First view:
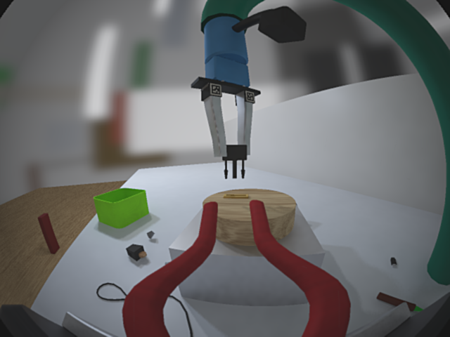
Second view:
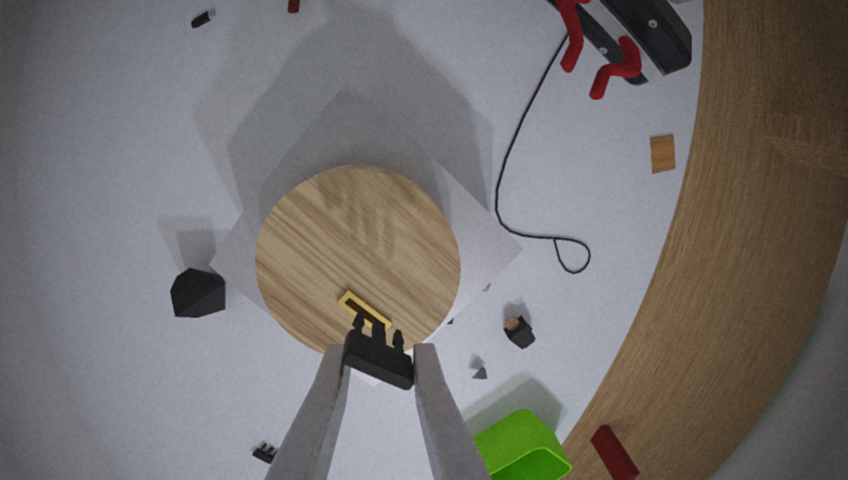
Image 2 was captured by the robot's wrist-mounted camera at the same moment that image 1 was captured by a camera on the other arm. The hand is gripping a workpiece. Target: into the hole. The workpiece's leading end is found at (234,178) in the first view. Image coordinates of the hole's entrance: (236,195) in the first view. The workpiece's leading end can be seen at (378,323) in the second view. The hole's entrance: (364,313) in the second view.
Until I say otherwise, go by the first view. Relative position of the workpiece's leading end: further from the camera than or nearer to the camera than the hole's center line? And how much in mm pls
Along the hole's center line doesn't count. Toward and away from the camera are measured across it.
Nearer, 13 mm
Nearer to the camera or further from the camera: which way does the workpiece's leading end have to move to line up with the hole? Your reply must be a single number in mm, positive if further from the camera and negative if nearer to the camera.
13
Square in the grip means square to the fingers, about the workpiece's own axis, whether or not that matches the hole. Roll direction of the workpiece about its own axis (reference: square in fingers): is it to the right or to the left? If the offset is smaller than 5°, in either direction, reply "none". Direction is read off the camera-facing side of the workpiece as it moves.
Left
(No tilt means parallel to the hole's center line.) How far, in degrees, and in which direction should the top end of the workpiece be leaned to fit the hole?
2° to the left
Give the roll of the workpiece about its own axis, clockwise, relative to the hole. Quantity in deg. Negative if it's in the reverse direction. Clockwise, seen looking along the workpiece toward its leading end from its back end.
-12
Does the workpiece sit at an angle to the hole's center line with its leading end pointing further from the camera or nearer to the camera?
Further
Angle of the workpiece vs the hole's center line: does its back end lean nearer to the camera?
Yes
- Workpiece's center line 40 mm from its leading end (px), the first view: (234,148)
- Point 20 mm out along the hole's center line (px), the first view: (235,181)
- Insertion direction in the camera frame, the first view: [0.04, 0.99, 0.14]
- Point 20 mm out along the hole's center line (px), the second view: (363,331)
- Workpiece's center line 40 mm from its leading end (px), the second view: (379,367)
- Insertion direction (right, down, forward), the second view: [-0.08, -0.31, 0.95]
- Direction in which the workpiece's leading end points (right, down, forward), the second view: [-0.10, -0.22, 0.97]
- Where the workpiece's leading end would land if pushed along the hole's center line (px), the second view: (379,299)
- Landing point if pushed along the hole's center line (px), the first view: (235,198)
